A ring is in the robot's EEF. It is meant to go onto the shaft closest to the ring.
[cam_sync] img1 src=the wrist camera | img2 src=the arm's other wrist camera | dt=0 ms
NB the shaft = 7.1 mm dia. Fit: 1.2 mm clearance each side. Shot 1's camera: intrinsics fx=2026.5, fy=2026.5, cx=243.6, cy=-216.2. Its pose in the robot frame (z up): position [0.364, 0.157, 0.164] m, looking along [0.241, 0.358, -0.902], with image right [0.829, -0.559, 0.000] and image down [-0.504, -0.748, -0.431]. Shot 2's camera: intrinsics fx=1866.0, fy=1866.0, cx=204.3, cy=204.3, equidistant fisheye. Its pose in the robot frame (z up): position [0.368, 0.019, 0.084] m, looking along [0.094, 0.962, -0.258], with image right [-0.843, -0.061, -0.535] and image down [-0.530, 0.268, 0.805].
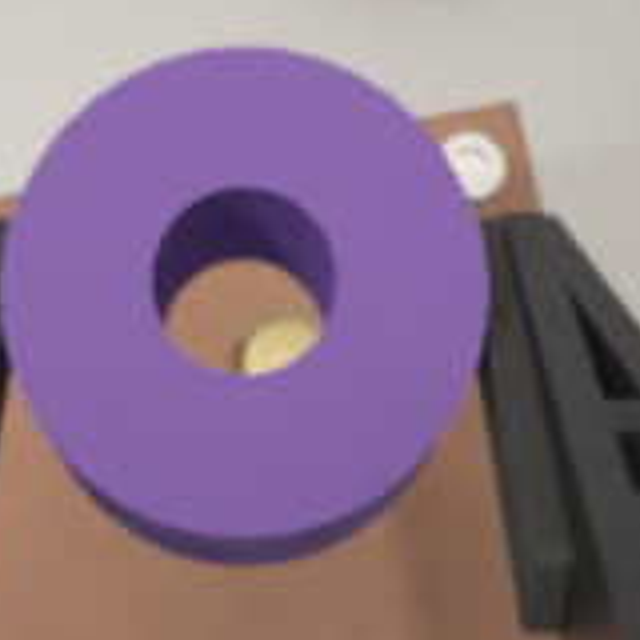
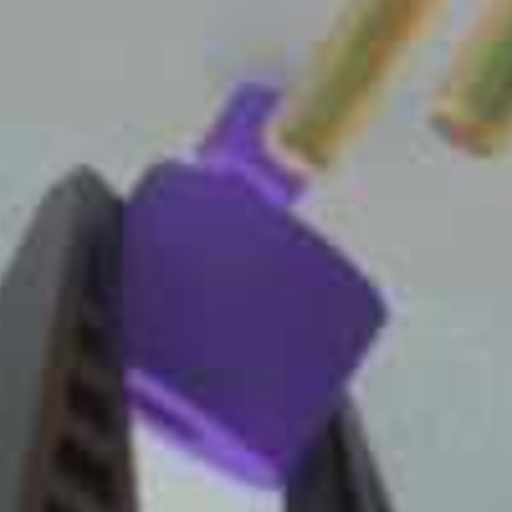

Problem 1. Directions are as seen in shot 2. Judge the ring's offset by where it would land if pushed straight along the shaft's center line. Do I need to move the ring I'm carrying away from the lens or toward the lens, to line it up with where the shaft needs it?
I need to move it toward the lens.
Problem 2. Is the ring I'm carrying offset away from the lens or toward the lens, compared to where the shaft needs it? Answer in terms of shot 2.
It's offset away from the lens.
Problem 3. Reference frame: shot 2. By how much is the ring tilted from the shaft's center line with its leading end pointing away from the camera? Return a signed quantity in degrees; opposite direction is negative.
0.0
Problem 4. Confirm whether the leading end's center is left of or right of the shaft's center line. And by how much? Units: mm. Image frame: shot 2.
Right, 2.3 mm
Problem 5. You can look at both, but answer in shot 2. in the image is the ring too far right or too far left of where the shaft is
too far right
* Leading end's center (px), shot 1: (244, 341)
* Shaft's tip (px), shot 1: (287, 364)
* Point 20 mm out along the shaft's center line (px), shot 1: (294, 299)
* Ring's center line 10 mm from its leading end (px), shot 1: (244, 308)
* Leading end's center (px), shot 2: (267, 244)
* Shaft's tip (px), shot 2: (291, 160)
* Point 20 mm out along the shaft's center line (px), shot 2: (167, 348)
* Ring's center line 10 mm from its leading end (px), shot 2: (205, 338)
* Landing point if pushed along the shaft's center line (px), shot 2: (310, 178)
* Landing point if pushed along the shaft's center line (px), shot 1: (244, 362)
